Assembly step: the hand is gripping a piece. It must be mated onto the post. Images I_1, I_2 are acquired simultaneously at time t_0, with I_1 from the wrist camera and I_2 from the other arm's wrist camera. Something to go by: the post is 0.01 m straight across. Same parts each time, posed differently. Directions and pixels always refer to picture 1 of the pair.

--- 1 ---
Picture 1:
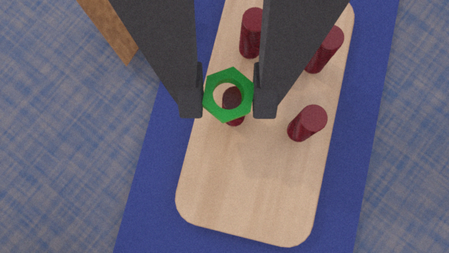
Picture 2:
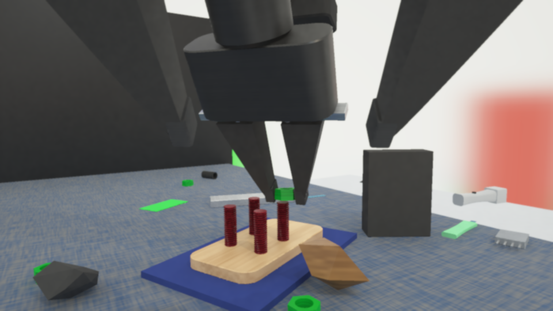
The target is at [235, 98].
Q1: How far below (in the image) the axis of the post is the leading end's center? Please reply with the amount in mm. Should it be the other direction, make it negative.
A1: 0.0

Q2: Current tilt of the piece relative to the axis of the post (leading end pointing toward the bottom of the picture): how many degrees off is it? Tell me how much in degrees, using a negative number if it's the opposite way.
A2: -6

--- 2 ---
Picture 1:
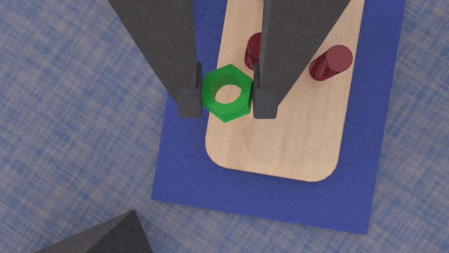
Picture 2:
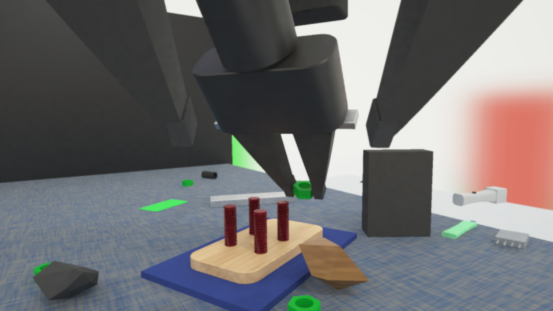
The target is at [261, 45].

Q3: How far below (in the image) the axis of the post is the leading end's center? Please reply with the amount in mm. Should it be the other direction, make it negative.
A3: +19.0

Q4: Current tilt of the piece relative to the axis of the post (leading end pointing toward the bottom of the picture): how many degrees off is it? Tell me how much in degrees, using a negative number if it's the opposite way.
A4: +18

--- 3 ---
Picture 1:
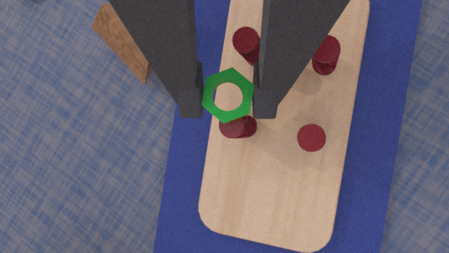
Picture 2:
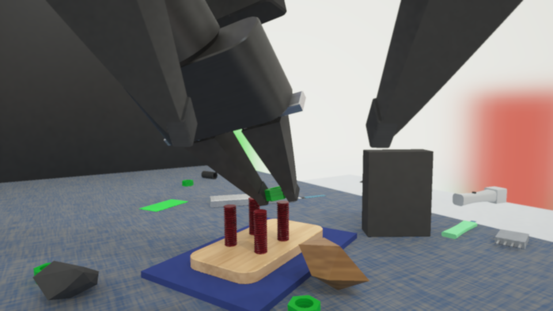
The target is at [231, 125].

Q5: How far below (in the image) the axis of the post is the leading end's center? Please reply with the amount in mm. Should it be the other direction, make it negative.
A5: -9.5

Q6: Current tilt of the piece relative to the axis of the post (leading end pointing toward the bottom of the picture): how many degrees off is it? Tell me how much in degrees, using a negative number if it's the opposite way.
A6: 0

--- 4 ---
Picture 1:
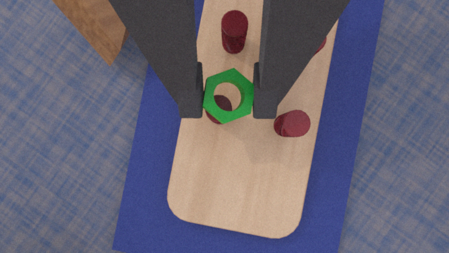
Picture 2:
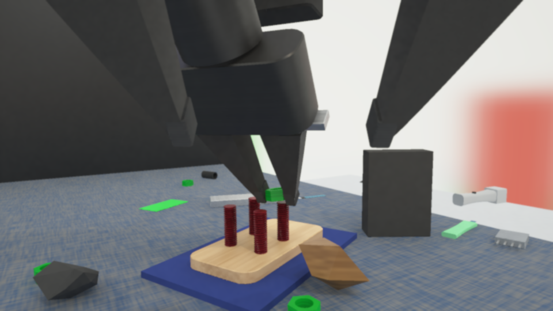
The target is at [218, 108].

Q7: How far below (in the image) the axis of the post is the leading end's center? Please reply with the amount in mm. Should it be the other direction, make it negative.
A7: -3.6

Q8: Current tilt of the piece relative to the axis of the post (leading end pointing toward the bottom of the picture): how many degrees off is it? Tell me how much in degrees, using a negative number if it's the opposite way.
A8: -2

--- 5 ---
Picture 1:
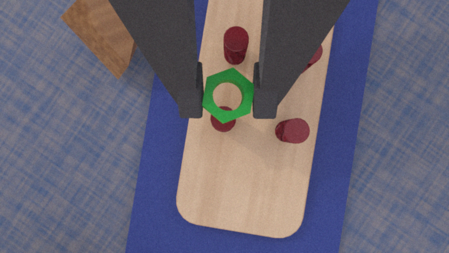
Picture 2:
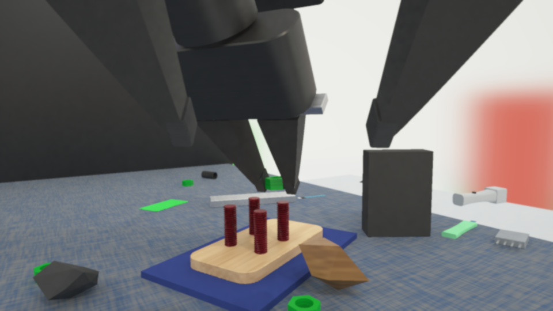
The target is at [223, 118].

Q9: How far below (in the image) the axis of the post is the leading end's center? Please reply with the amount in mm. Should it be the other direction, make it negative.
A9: -7.0

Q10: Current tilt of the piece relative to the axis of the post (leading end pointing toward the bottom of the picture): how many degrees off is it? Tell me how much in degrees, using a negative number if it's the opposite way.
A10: 0

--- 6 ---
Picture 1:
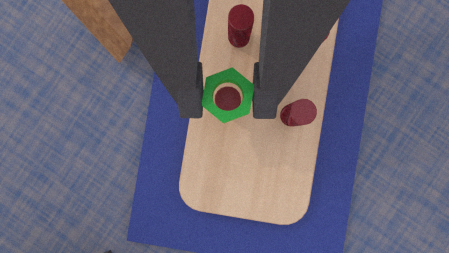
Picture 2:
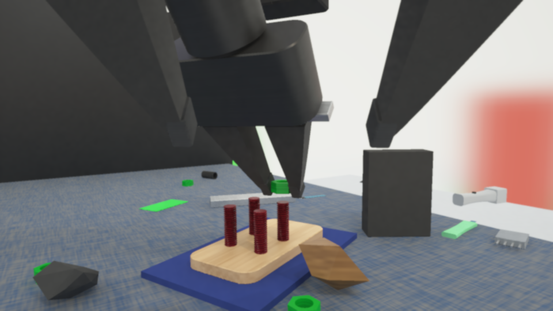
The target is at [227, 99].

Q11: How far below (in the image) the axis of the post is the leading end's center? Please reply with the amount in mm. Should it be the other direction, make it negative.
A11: 0.0

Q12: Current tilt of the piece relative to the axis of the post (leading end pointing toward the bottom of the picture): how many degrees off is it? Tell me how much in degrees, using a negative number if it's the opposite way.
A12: 0
